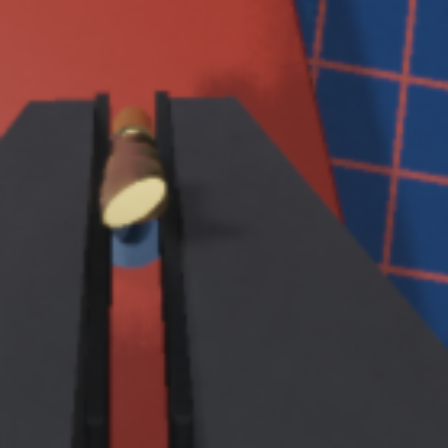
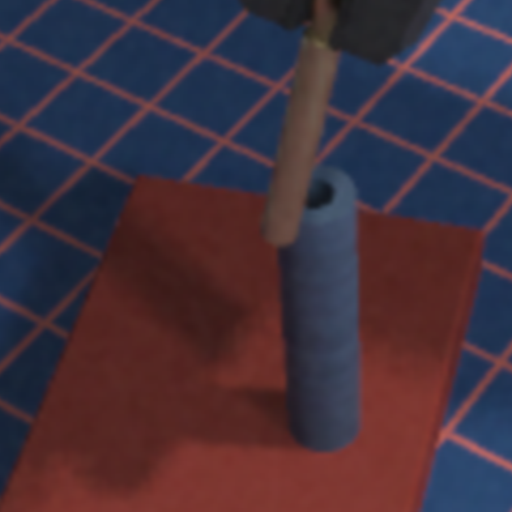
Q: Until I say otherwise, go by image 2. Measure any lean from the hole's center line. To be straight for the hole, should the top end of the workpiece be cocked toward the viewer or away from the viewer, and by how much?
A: Toward the viewer, 3°
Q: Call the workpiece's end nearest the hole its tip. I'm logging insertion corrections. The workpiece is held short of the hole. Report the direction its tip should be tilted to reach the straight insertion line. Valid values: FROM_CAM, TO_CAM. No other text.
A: FROM_CAM
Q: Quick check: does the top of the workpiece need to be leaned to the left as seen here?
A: Yes.
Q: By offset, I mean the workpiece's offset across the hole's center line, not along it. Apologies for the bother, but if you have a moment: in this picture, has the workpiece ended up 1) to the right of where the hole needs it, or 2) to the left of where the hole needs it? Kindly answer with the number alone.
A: 2
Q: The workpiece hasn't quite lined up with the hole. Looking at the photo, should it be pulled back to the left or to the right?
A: It should be pulled back to the right.
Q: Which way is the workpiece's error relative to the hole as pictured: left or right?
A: Left
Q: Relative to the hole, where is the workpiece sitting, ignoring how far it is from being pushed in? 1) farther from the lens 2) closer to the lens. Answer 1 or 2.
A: 2
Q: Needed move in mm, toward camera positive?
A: -7.7 mm
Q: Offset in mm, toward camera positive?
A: 7.7 mm
